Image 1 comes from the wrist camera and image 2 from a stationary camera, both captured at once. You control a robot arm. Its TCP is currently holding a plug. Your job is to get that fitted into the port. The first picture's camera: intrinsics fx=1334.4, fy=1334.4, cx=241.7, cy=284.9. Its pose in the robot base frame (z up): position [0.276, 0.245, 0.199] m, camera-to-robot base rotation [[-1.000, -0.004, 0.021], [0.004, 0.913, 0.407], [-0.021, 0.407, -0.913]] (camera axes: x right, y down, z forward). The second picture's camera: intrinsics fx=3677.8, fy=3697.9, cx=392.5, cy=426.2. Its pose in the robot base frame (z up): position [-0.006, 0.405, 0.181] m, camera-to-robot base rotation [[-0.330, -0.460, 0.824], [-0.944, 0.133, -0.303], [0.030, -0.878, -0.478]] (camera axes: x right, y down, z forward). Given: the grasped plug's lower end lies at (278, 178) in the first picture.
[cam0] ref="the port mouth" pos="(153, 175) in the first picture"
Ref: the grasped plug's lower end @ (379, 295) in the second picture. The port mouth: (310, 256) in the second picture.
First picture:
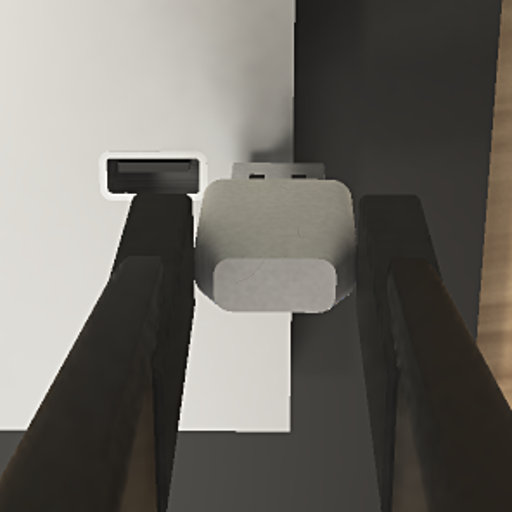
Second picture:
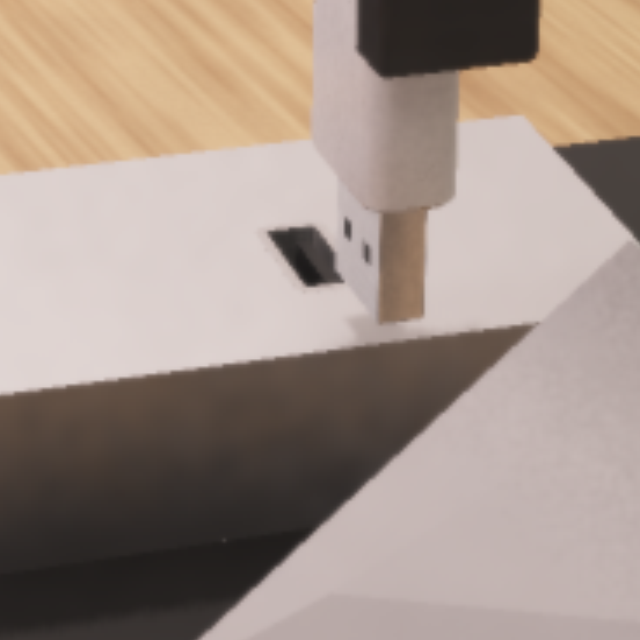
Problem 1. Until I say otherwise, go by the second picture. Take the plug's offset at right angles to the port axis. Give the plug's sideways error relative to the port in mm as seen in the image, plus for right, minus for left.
+6.5 mm
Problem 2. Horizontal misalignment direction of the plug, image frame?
right
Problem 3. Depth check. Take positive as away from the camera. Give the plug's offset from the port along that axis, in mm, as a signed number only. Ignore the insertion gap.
-15.5
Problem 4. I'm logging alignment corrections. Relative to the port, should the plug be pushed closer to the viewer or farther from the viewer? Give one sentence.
It should be pushed farther from the viewer.
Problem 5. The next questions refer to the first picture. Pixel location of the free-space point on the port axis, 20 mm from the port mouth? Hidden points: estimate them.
(139, 230)
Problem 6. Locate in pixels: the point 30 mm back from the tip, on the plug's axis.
(275, 268)
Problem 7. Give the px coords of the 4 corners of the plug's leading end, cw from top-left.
(232, 162), (324, 162), (323, 195), (232, 194)
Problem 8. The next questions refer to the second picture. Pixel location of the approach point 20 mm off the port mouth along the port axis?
(314, 59)
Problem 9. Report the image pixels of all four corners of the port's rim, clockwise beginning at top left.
(265, 231), (314, 225), (356, 281), (305, 287)
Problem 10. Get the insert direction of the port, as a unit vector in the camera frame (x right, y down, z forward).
[-0.03, 0.88, 0.48]
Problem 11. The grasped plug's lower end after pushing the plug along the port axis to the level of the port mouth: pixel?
(377, 333)
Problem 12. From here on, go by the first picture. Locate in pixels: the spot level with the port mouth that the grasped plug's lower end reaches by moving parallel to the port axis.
(278, 169)
